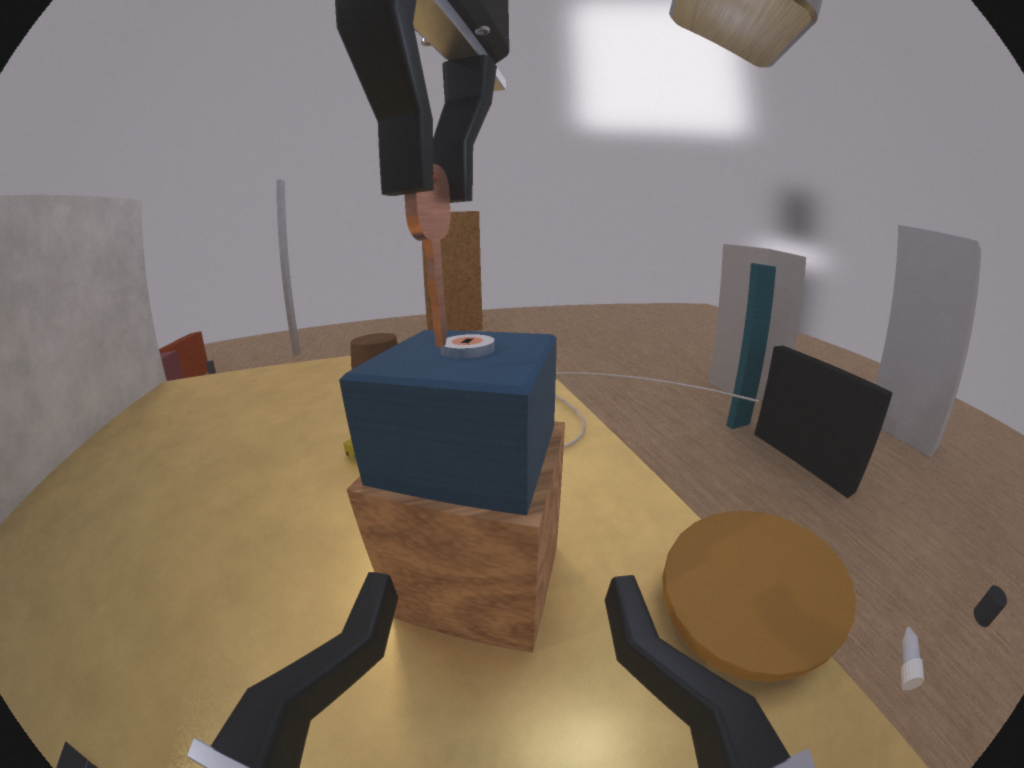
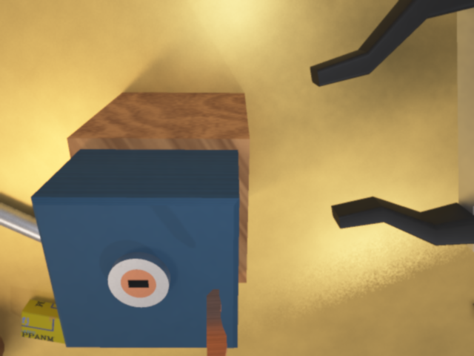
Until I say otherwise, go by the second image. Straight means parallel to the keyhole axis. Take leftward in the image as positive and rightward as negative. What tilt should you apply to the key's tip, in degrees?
-4°

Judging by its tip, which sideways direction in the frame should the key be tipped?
Right

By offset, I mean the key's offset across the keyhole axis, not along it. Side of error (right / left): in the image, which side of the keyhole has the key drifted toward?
Right

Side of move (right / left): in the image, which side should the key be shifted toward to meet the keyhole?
Left

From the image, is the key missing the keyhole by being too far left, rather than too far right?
No

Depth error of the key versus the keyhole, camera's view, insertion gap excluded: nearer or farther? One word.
nearer
